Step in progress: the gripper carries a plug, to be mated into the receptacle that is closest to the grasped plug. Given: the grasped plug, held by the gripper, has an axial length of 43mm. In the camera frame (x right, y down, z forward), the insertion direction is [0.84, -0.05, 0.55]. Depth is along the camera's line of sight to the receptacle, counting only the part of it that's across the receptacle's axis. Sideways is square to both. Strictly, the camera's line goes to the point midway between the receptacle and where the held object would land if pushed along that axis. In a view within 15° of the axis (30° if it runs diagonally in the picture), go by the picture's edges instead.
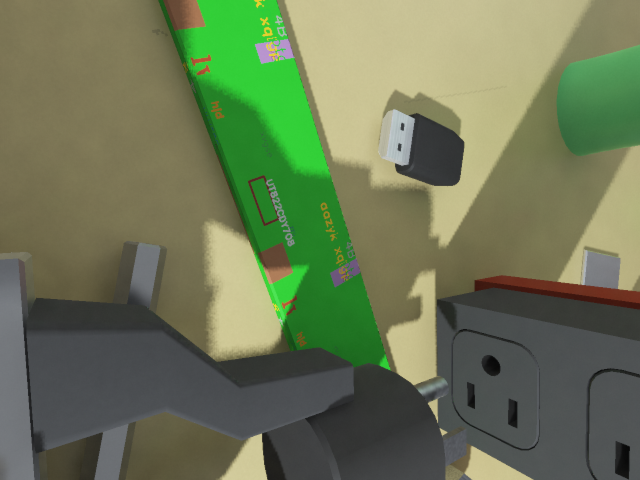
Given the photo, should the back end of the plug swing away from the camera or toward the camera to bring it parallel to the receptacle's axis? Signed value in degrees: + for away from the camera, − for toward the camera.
-0.3
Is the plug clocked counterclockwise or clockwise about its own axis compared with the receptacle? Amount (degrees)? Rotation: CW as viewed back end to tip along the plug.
0.0°
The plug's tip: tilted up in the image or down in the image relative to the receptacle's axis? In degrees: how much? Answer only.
0.3° up
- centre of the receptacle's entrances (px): (490, 386)
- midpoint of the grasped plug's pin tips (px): (442, 408)
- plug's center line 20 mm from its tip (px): (383, 435)
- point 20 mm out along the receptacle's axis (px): (443, 406)
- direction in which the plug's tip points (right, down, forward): [0.84, -0.06, 0.55]
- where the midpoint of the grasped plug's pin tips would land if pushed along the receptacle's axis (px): (490, 386)
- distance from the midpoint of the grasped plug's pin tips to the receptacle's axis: 0.1 mm
